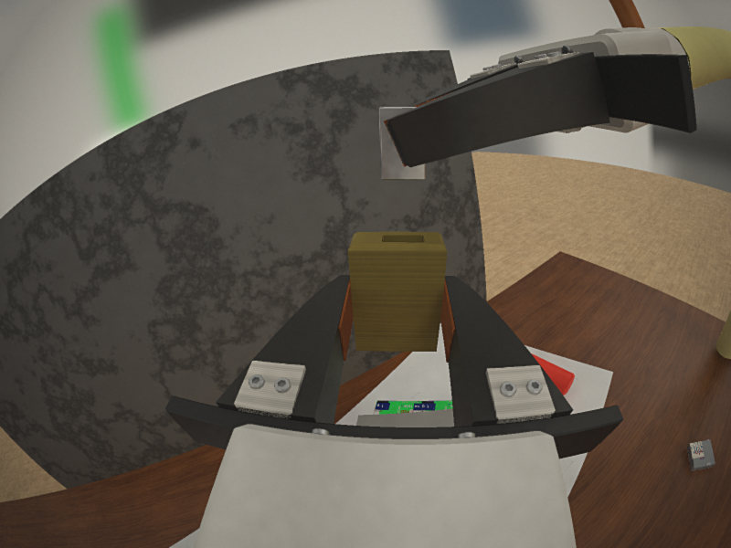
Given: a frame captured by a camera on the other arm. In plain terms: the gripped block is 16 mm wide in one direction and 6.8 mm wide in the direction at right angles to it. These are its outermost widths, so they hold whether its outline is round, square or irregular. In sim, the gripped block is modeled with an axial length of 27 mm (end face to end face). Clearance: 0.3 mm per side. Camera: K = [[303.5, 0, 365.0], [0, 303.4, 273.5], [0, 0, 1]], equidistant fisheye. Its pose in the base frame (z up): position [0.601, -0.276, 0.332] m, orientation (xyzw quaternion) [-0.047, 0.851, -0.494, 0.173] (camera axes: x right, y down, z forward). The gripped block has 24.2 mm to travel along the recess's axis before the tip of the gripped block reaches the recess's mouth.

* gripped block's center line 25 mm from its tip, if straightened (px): [401, 111]
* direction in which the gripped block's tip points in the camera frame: [0.04, 0.88, 0.47]
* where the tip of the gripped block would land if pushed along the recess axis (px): [403, 238]
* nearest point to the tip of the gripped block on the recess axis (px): [403, 178]
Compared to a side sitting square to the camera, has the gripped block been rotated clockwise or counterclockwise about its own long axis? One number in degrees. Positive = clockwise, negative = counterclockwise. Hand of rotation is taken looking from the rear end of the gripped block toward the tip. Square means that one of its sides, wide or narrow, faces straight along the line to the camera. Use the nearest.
-1
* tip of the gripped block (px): [403, 178]
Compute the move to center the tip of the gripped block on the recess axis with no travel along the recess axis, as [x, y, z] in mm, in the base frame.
[0.0, 0.1, 0.0]
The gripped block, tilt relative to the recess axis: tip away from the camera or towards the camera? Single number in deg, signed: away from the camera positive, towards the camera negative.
0
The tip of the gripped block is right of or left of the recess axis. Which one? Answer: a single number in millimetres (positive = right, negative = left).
0.0
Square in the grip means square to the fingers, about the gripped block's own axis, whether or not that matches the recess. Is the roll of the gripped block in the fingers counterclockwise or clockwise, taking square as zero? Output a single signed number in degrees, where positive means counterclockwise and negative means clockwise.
-12
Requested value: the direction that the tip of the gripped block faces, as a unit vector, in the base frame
[0.20, 0.05, -0.98]
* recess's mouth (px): [403, 238]
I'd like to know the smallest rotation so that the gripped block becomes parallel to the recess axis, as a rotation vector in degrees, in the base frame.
[0, 0, 0]
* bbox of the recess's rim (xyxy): [381, 235, 425, 242]
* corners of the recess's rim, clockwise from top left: [382, 235], [423, 235], [425, 242], [381, 242]
